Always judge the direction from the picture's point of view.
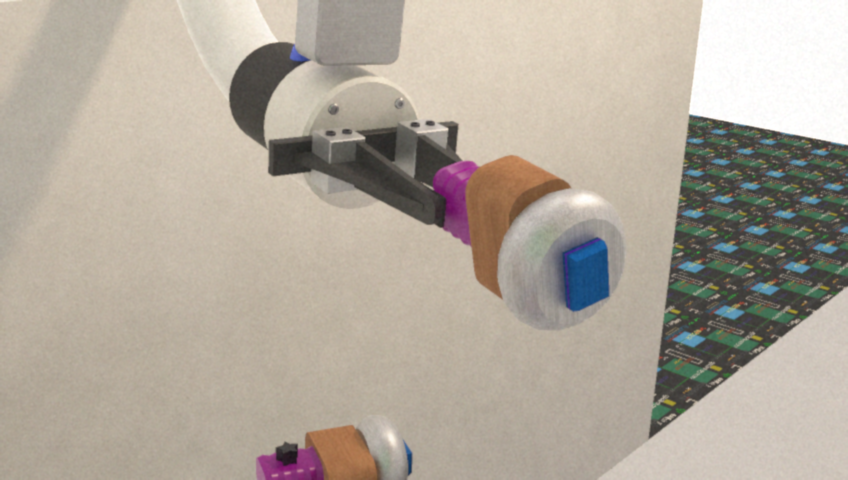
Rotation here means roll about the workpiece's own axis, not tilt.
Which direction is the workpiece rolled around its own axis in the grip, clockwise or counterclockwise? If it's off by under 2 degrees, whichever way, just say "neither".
Counterclockwise

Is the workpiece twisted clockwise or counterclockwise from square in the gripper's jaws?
Counterclockwise

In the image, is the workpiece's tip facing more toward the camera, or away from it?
Toward
